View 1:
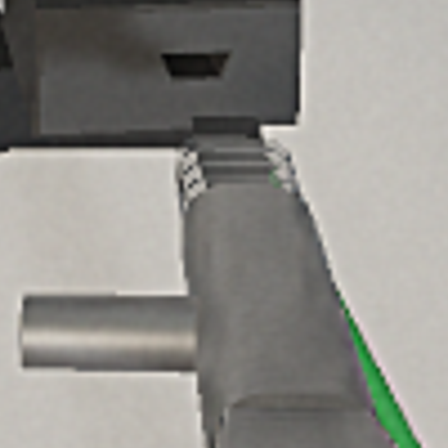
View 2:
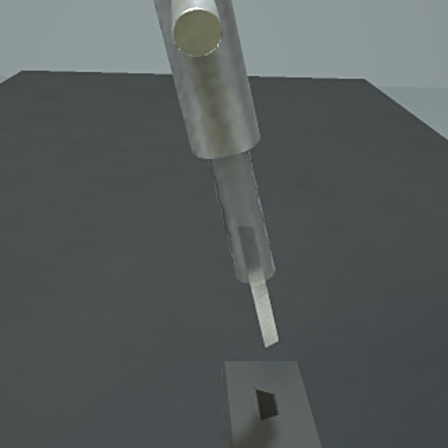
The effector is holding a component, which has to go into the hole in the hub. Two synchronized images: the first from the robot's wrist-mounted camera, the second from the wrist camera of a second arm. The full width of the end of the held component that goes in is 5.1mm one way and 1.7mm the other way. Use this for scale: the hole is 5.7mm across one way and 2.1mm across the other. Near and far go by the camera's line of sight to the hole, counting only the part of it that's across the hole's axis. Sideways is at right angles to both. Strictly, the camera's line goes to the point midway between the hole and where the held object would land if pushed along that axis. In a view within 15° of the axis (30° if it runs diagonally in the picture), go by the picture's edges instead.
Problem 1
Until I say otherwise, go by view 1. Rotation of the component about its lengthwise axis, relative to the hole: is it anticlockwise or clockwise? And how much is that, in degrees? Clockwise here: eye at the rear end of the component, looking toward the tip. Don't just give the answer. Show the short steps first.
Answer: Across its tip, its midline runs from (192, 127) to (255, 128)
Matched to the hole, that would run from (192, 127) to (255, 128)
So it's rolled about 0°
Final answer: 0°
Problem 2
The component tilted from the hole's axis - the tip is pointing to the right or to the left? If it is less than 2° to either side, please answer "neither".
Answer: Right
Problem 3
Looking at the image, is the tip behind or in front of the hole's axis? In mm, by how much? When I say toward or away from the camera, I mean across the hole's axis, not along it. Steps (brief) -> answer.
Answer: View 1: tip at (224, 127), hole at (196, 66)
View 2: tip at (269, 331), hole at (267, 402)
Let g be the gap along the axis, d the offset away from view 1's camera, and s the offset to the right in view 1
s ≈ -0.1 mm
In view 1 it looks 4.8 mm out along the axis: 0.48 g + 0.88 d = 4.8
In view 2 it looks 7.8 mm out along the axis: 0.79 g + 0.34 d + 0.51 s = 7.8
Solving: g = 9.9 mm, d = 0.0 mm
Final answer: 0.0 mm
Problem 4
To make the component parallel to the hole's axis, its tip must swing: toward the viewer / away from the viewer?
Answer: Toward
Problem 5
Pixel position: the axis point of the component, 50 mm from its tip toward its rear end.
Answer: (280, 385)
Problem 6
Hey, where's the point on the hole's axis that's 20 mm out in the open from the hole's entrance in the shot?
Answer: (256, 194)
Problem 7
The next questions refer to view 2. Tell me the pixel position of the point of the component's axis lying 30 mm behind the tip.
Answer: (218, 111)
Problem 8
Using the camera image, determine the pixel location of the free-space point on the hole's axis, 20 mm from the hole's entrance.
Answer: (269, 254)
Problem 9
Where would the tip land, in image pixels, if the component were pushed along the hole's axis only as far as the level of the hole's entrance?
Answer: (268, 402)
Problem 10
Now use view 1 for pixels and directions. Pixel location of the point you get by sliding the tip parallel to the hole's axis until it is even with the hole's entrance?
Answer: (196, 68)
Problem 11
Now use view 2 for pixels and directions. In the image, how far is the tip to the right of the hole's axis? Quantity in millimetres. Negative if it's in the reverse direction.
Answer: +0.2
